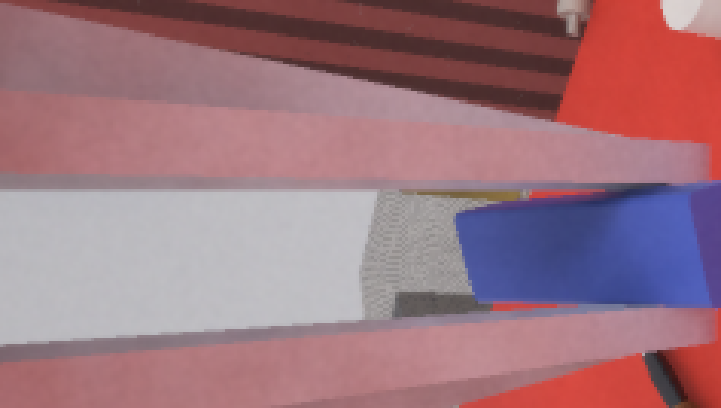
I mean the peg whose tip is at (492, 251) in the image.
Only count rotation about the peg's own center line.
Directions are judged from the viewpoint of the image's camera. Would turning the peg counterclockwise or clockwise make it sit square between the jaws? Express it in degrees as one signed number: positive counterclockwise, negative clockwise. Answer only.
-13
